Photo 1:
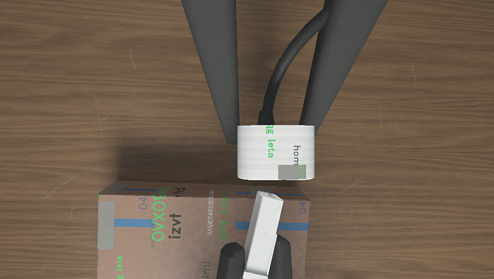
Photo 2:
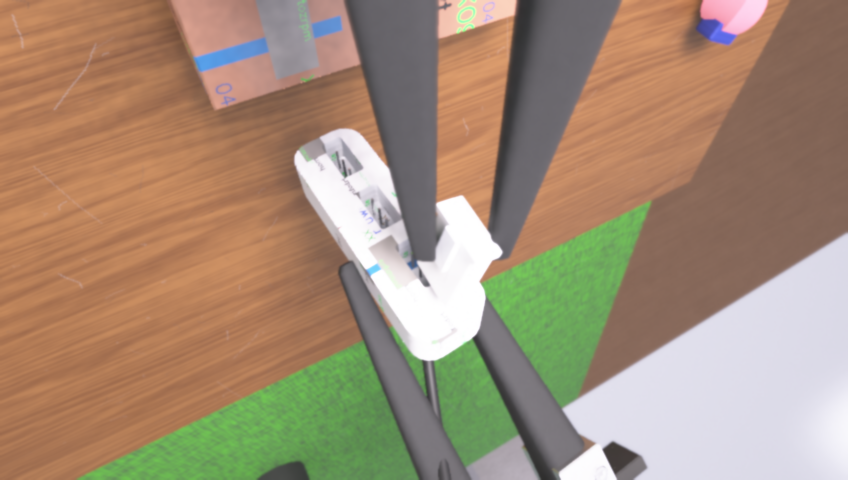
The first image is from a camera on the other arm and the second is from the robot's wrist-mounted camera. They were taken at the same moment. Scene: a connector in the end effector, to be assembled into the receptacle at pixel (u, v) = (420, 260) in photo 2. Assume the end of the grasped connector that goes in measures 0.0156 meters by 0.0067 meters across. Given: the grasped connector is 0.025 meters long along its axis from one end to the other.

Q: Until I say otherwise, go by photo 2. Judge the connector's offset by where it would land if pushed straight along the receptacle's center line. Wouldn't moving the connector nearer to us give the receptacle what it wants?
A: No
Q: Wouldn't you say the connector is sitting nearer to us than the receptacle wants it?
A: Yes
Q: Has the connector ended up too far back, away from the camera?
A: No
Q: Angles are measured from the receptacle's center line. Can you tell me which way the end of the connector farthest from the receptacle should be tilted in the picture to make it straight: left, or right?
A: Left
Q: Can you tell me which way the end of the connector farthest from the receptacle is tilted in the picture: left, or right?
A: Right
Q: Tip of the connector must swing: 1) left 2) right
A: 2
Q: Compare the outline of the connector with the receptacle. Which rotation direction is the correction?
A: Counterclockwise
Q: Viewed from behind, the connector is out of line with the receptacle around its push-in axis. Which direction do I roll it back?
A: Counterclockwise
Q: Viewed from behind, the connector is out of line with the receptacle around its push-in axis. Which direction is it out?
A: Clockwise
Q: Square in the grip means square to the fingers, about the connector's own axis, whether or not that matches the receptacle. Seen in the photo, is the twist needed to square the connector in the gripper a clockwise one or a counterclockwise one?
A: It's a clockwise twist.
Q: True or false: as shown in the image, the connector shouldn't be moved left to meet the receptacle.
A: False
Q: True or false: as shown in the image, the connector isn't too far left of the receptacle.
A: True
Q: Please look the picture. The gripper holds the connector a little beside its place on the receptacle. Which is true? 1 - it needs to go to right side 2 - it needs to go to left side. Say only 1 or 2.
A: 2
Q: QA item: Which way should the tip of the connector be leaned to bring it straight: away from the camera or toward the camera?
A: The tip should be leaned 4° away from the camera.
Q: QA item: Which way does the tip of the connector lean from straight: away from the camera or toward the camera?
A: The tip leans 4° toward the camera.
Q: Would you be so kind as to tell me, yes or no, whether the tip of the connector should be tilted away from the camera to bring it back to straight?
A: Yes
